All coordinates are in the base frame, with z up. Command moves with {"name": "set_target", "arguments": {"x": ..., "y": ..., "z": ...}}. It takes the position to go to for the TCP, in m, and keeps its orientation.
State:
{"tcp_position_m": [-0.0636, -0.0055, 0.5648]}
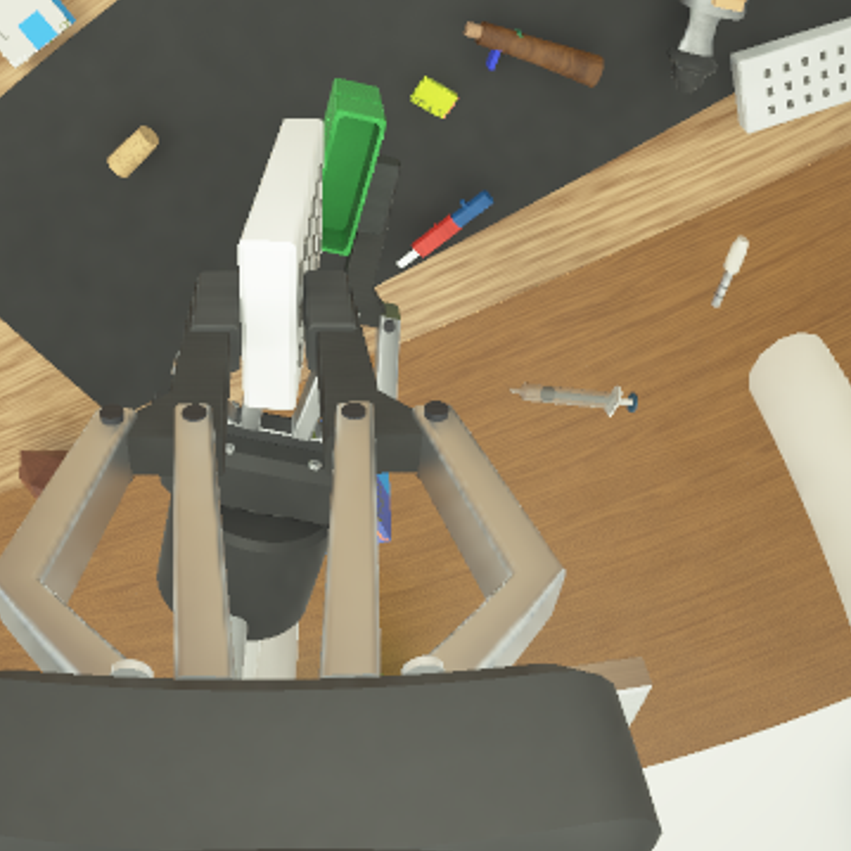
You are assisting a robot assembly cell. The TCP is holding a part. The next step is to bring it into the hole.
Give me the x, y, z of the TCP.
[-0.0636, -0.0055, 0.5648]
